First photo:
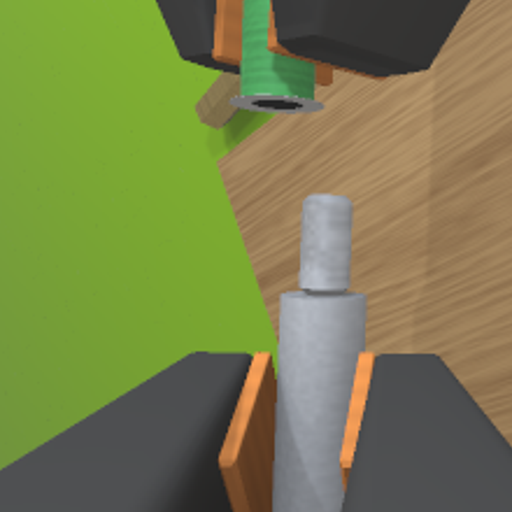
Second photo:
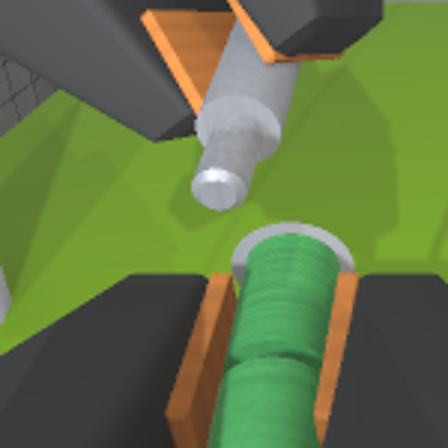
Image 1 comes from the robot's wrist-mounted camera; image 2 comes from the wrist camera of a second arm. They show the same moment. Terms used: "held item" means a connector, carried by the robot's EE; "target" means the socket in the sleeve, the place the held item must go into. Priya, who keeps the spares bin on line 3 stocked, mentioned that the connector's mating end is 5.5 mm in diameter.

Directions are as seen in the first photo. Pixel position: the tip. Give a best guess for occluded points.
(328, 195)
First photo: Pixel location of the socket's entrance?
(277, 104)
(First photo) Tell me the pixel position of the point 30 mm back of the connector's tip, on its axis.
(317, 468)
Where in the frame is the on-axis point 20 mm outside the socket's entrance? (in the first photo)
(273, 273)
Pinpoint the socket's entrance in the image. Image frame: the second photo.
(293, 268)
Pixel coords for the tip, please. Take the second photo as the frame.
(217, 195)
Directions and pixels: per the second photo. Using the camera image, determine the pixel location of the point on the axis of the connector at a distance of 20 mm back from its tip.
(253, 85)
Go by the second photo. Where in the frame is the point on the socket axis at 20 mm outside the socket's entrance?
(312, 135)
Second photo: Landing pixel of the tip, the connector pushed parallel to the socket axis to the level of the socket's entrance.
(195, 276)
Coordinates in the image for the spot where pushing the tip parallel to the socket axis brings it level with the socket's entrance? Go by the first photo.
(330, 95)
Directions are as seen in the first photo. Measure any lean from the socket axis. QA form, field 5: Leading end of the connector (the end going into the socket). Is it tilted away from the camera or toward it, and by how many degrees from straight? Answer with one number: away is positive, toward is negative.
-2°
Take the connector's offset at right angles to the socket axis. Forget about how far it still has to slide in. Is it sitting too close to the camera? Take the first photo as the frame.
Yes
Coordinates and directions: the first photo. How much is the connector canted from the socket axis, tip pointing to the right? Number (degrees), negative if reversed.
1
